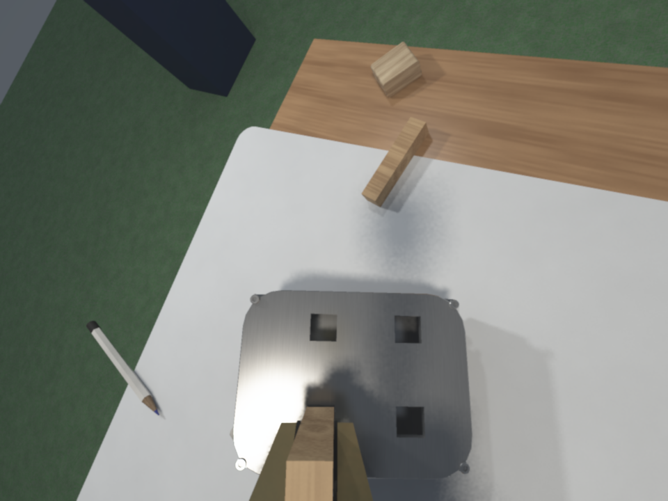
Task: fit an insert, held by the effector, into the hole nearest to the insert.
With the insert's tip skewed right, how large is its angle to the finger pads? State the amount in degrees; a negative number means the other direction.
0

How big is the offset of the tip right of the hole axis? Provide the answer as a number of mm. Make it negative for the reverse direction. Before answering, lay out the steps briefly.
Tip at (320, 421), hole at (320, 420)
Gap along the axis ≈ 6.3 mm
Pushed straight in, it lands at (320, 418)
Its miss has a component of 0.1 px right
Scale that way ≈ 2.02 px/mm
Offset = 0.1 / 2.02 = 0.0 mm
So: 0.0

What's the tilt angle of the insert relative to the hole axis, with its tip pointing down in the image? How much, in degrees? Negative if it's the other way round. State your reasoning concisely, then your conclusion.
Tip at (320, 421)
50 mm back along its center line: (313, 463)
If it were straight, that would be at (315, 460)
The difference has a component of 3.1 px down in the image
At about 3.41 px/mm, that's 3.1 / 3.41 = 0.9 mm
Its back end leans asin(0.9 / 50) = 1° that way, so its tip points up in the image
So: -1

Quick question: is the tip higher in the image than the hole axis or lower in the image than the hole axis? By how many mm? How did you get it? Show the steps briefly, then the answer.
Tip at (320, 421), hole at (320, 420)
Gap along the axis ≈ 6.3 mm
Pushed straight in, it lands at (320, 418)
Its miss has a component of 1.6 px up in the image
Scale that way ≈ 2.21 px/mm
Offset = 1.6 / 2.21 = 0.7 mm
So: higher, 0.7 mm

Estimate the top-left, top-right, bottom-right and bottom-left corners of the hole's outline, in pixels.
(306, 404), (335, 405), (334, 436), (305, 435)

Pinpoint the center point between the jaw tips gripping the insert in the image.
(317, 432)

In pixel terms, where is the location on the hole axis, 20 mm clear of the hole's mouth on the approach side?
(318, 431)

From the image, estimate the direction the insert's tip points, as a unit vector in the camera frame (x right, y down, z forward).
[-0.01, 0.23, 0.97]

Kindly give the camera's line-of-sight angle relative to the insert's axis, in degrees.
14°

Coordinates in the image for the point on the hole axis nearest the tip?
(319, 423)

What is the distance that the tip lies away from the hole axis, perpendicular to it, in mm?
0.7 mm
